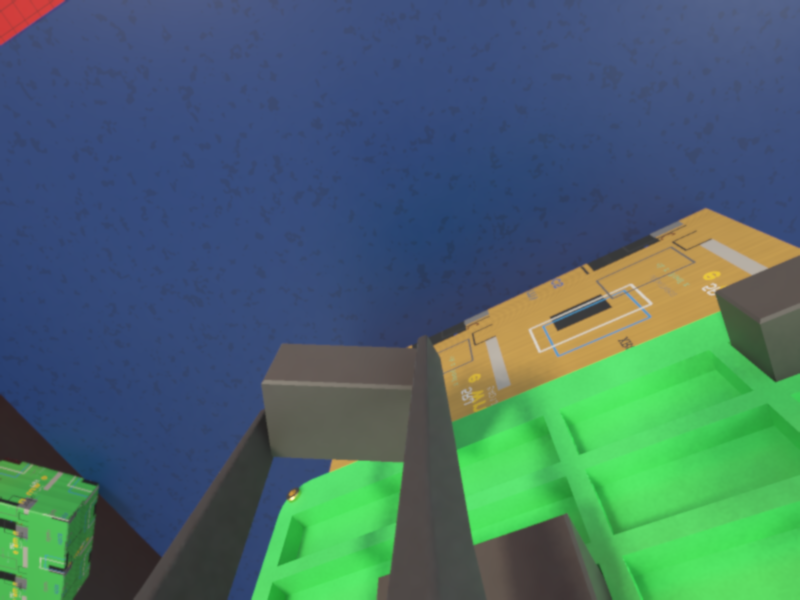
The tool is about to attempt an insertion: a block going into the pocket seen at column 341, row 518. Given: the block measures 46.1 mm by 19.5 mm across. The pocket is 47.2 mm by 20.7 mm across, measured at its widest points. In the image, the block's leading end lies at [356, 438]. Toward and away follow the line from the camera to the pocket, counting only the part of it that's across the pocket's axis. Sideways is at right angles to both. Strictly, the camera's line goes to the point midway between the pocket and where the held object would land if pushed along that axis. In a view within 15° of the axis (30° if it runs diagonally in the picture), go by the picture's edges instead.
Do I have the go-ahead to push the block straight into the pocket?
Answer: No. Swing the block's back end 23° to the left and 19° away from the viewer, pivoting on its leading end. Shift the block 19 mm to the left and 16 mm away from the viewer. Then slide it straight in.
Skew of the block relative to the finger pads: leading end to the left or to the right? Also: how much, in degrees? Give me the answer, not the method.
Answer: 30° left
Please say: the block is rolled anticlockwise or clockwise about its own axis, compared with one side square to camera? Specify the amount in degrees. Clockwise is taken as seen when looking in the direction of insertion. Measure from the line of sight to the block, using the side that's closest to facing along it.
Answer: 9° clockwise
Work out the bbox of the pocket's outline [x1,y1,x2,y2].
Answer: [276, 471, 402, 566]
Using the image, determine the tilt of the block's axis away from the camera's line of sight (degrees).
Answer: 47
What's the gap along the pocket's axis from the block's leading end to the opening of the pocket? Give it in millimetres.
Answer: 29 mm
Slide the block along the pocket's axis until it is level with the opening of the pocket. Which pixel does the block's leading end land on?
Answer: [403, 500]
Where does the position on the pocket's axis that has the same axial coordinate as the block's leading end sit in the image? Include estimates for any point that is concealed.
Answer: [292, 460]
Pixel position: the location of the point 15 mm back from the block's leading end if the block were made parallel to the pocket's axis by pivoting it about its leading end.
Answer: [329, 402]
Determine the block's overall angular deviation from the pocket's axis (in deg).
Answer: 30
